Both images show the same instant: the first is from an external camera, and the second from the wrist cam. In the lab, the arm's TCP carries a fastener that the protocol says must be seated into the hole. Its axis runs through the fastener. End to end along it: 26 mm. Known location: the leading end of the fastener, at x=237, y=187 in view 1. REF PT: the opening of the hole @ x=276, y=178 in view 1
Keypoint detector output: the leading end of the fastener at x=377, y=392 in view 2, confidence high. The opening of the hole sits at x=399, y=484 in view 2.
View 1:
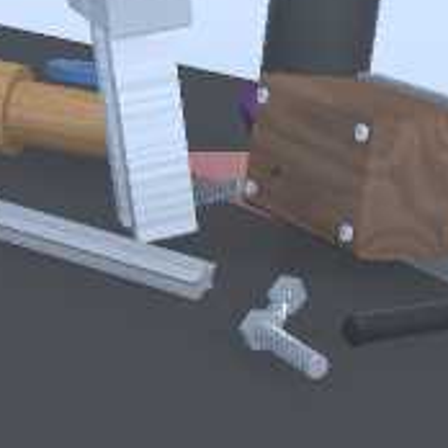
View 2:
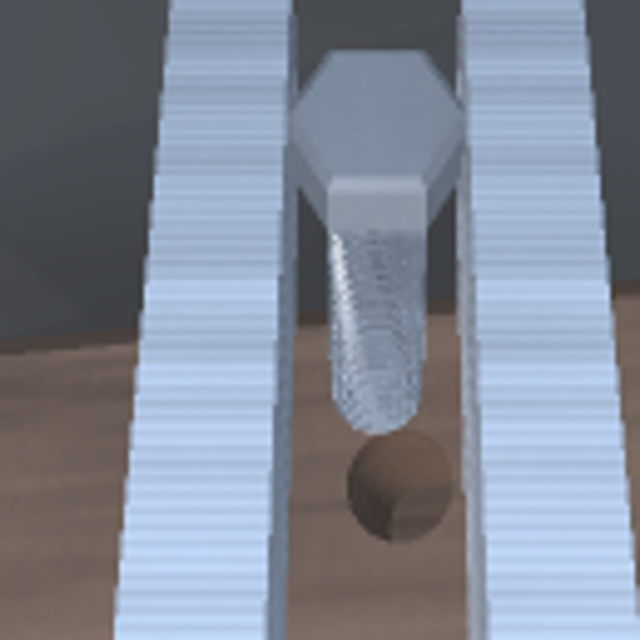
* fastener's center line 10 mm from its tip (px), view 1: x=202, y=195
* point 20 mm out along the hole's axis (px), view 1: x=211, y=177
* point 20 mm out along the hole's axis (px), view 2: x=336, y=413
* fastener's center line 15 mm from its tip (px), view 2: x=377, y=242
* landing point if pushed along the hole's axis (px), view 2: x=408, y=433
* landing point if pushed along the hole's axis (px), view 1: x=273, y=188

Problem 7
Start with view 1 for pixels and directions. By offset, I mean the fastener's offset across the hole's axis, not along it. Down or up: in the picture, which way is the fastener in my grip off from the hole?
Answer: down

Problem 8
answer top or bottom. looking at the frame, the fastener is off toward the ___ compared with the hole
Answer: bottom

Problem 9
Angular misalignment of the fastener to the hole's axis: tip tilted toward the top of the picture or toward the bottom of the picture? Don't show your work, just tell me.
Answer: up

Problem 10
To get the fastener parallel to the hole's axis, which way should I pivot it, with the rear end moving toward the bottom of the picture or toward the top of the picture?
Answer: up

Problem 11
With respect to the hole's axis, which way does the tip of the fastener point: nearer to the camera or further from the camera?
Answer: nearer

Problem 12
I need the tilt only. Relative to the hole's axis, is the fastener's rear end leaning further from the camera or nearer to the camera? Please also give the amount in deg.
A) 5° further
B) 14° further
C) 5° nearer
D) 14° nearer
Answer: B

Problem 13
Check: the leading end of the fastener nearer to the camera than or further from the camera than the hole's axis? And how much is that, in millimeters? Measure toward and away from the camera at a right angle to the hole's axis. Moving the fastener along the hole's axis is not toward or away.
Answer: 1.3 mm further
